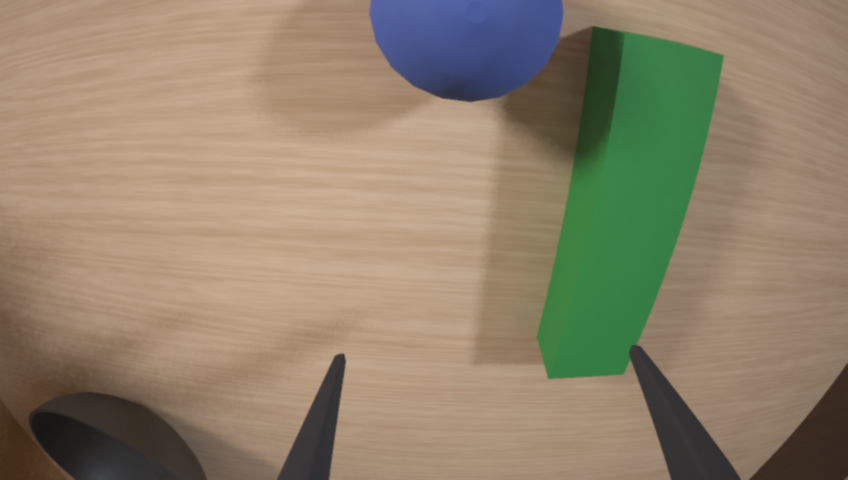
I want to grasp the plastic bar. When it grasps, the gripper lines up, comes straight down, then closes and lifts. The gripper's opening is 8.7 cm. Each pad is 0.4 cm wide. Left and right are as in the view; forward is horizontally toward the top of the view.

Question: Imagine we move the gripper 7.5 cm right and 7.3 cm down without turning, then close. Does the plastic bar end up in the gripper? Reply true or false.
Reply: true
